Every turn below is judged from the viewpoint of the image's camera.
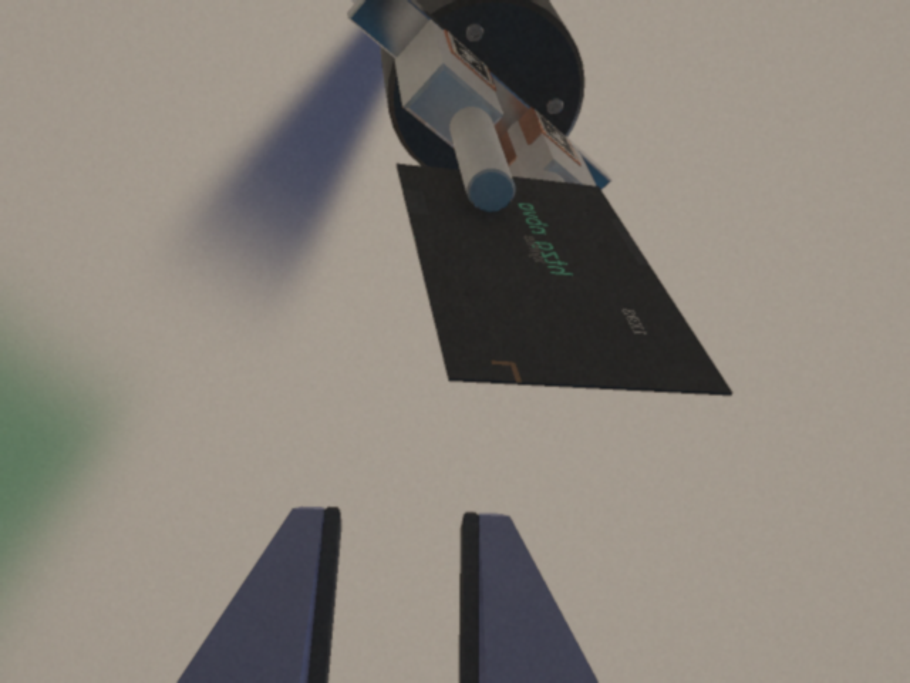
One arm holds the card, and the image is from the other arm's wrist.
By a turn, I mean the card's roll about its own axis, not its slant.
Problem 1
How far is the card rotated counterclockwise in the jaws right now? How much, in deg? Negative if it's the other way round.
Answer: 32
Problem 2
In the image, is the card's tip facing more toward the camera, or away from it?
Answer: toward
